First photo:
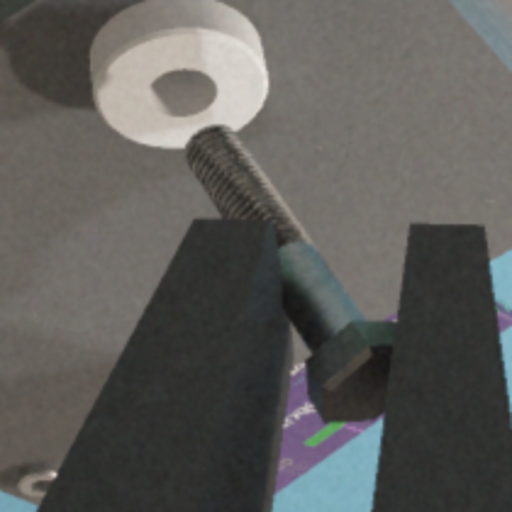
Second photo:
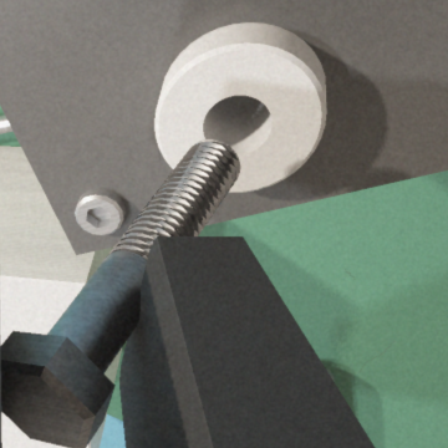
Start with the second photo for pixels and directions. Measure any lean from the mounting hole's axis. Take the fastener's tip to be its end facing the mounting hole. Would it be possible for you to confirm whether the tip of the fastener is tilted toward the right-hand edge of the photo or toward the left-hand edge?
It is tilted toward the right-hand edge.

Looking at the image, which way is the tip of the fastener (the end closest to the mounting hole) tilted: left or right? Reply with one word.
right

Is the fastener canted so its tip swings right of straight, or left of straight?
Right

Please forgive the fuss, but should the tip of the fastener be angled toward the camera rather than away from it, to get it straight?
No

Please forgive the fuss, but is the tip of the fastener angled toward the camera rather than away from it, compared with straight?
Yes

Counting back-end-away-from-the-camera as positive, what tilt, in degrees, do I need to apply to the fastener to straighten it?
-2 degrees

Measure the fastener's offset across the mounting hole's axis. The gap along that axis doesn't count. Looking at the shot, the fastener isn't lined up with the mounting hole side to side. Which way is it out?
Left
